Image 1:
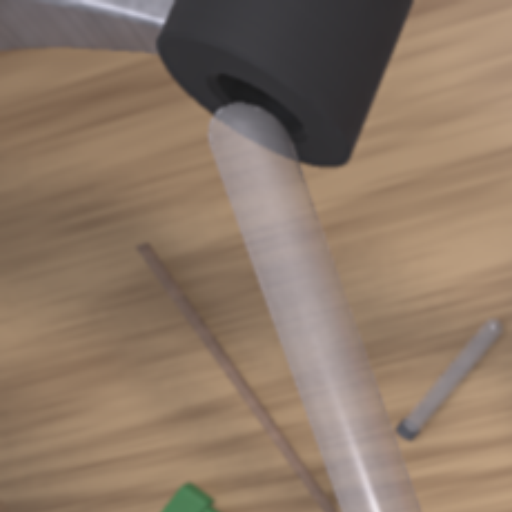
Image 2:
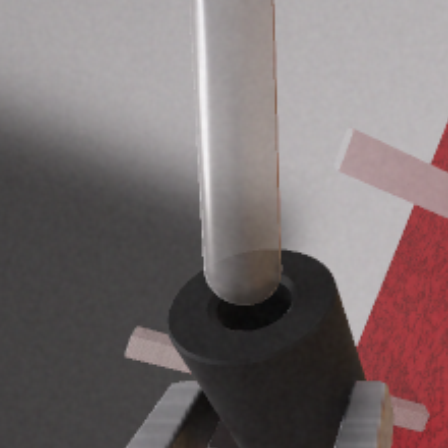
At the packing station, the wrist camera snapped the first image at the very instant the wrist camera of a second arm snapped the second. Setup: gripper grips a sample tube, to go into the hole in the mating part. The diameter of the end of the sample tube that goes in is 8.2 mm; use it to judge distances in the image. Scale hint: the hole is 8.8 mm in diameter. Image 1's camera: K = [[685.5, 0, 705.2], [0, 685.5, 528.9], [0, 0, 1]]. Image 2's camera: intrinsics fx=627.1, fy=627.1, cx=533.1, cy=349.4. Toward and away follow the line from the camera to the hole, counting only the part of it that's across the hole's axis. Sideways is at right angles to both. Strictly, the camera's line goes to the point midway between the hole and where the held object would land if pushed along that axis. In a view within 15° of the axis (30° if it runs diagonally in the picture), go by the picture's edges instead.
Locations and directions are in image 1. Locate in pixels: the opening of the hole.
(258, 110)

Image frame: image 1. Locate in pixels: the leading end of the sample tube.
(240, 110)

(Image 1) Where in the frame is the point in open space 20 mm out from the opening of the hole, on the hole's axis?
(192, 265)

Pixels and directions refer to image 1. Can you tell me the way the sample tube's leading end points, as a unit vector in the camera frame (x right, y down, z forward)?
[-0.30, -0.95, -0.08]

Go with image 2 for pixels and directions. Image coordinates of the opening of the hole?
(252, 300)

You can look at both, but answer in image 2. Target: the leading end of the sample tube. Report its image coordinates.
(245, 304)

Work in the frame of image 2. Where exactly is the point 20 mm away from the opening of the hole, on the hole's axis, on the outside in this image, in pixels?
(183, 152)

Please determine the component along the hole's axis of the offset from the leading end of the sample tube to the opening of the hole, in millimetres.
1 mm

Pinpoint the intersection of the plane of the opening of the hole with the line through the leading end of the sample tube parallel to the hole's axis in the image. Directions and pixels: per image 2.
(247, 309)

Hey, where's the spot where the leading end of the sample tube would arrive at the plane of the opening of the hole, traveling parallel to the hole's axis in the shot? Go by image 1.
(243, 103)

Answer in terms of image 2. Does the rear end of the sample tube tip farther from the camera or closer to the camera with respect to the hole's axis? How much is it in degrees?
Farther, 30.2°

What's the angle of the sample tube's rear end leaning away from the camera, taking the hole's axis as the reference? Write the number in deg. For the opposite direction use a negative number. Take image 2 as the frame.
30.2

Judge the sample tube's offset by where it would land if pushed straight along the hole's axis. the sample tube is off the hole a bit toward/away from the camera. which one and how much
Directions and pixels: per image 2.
toward, 1 mm

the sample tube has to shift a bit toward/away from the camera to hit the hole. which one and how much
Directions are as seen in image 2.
away, 1 mm

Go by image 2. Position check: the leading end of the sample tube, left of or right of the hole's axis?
Left

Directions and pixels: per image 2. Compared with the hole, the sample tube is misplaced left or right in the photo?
Left

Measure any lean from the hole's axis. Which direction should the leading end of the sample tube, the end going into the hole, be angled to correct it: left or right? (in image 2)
right

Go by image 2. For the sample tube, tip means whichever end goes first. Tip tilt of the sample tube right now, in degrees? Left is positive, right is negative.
+21.3°

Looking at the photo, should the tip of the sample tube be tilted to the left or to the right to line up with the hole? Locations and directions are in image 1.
To the right.

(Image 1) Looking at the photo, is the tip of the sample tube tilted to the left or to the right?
To the left.
